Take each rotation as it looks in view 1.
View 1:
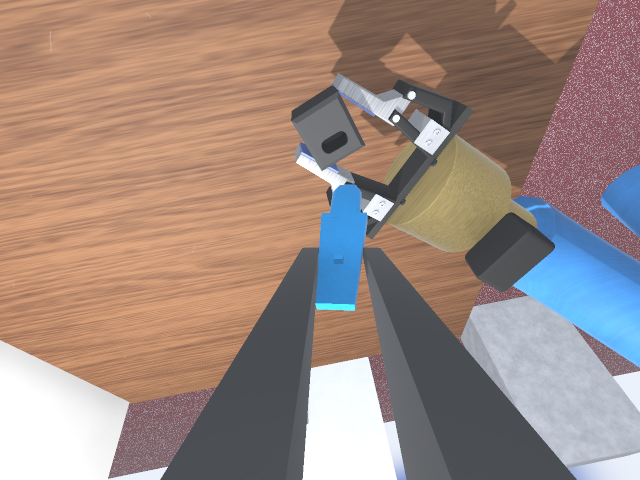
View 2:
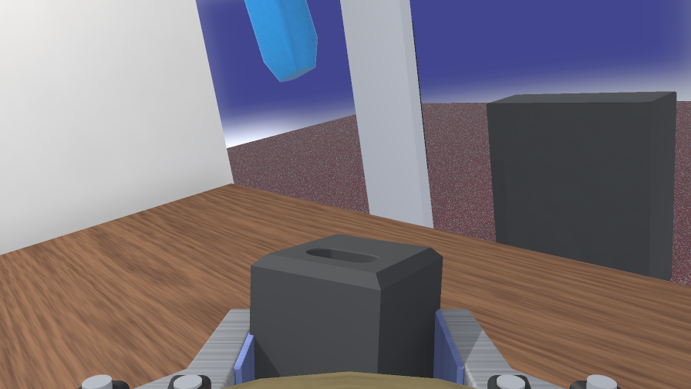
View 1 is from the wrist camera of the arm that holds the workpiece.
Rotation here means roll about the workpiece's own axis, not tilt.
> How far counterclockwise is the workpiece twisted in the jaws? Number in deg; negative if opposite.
+6
